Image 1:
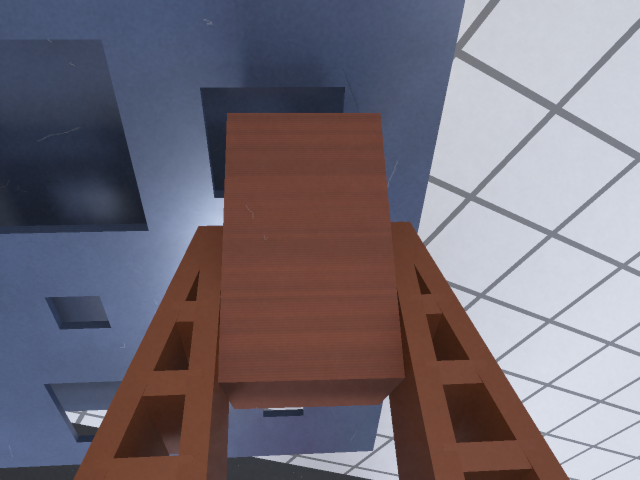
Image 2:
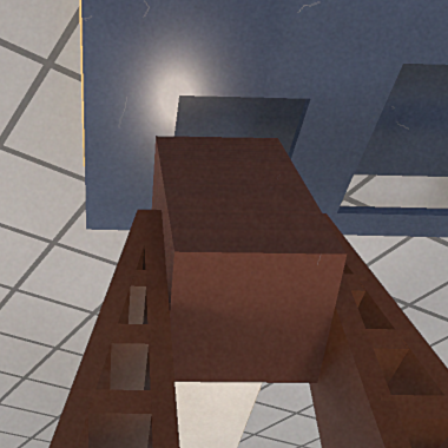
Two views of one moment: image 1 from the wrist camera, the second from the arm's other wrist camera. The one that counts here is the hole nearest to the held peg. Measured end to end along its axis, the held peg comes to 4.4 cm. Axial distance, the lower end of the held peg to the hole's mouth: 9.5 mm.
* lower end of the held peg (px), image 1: (302, 154)
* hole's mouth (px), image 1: (274, 146)
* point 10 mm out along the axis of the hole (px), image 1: (275, 177)
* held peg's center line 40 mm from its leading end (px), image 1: (308, 370)
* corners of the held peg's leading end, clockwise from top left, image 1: (227, 113), (380, 112), (363, 186), (239, 187)
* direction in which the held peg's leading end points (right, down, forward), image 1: [-0.04, -0.92, 0.40]
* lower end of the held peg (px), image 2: (211, 191)
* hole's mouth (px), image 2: (234, 144)
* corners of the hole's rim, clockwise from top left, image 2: (179, 95), (310, 98), (282, 186), (168, 183)
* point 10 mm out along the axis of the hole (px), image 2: (239, 177)
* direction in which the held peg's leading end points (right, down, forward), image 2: [-0.01, -0.47, 0.88]
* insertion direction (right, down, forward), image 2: [0.01, -0.75, 0.66]
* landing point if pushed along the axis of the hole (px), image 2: (207, 159)
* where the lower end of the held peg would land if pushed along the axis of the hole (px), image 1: (300, 124)
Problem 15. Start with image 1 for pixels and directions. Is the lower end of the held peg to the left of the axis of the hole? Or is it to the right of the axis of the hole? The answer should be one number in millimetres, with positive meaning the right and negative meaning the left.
5.3
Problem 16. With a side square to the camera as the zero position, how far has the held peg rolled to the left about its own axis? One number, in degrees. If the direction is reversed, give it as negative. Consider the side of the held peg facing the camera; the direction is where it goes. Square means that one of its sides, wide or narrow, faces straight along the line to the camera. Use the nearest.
-2.0
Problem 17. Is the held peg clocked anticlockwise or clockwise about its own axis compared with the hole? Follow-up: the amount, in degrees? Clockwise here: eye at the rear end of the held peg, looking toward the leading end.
0.0 degrees
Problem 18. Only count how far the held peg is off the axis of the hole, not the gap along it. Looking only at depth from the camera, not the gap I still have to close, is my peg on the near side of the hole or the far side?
It's on the near side.
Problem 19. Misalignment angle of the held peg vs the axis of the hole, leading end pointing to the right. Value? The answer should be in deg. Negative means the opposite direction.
1.1
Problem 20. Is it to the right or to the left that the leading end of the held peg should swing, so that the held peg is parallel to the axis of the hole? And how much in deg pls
left, 1.1 degrees
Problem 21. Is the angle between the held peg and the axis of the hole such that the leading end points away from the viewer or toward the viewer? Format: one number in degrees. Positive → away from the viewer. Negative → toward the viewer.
-21.1
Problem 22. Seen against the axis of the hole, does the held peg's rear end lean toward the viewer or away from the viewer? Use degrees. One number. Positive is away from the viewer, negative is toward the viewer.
21.1
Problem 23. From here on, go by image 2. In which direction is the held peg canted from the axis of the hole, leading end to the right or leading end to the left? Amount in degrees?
left, 5.5 degrees
